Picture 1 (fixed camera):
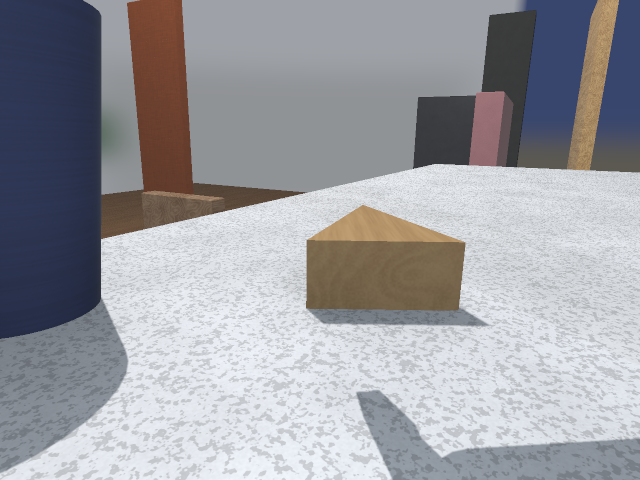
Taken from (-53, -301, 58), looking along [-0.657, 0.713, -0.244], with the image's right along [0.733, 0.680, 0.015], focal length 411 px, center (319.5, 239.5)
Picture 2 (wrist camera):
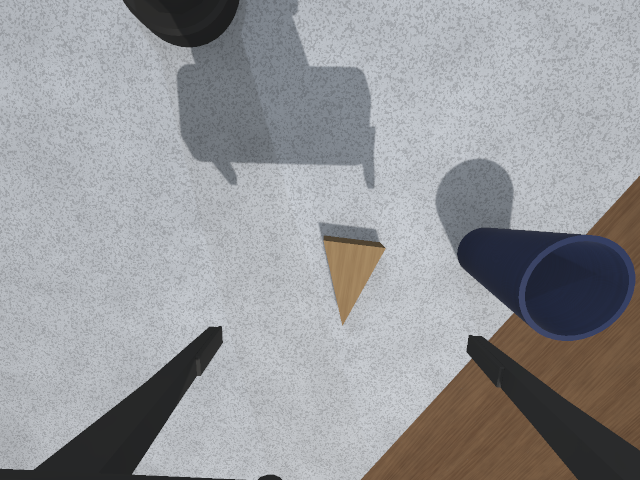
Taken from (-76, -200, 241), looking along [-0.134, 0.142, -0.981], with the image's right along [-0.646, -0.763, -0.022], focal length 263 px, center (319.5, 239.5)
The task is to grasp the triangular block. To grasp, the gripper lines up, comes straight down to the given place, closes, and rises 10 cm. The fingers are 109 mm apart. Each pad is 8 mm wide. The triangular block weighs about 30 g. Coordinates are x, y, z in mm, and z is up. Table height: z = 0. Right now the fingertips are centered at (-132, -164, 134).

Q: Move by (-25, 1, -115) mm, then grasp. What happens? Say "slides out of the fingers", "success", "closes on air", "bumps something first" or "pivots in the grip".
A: success
